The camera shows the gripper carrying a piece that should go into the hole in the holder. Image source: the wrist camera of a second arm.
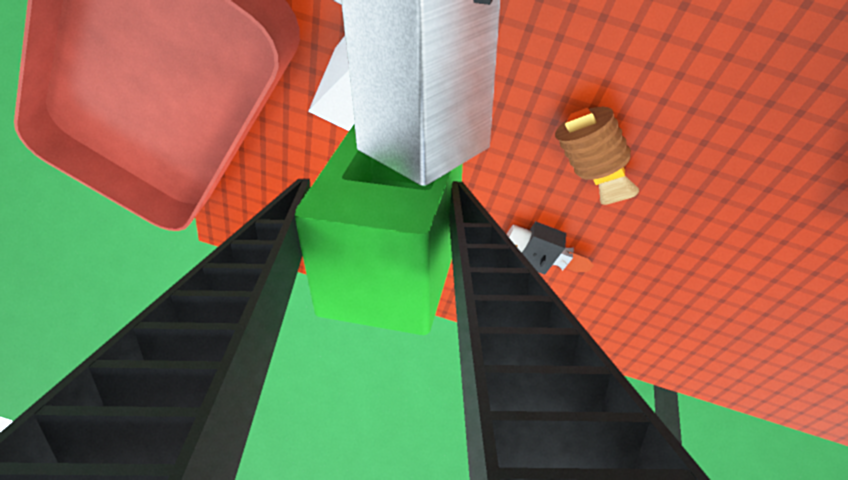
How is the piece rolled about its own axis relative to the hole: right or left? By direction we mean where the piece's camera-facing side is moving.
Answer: Left

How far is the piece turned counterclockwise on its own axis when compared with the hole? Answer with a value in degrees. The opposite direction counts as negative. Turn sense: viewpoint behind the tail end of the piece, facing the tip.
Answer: -31

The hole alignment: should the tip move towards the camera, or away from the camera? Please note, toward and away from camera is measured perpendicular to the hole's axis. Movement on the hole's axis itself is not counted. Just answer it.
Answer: Away

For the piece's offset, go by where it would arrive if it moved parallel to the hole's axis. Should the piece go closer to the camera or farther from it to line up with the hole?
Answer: Farther

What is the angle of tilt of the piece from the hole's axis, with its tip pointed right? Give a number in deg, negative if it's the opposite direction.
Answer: 0

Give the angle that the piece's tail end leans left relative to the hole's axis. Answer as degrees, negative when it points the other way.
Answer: 0

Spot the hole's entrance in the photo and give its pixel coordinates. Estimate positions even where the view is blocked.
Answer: (397, 160)

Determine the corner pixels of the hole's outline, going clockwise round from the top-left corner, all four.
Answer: (368, 133), (449, 142), (430, 191), (340, 179)

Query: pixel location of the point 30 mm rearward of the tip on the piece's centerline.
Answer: (421, 38)

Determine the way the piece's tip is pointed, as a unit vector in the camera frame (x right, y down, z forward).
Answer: [0.01, 0.76, 0.65]

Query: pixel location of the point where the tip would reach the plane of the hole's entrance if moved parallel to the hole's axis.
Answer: (424, 186)
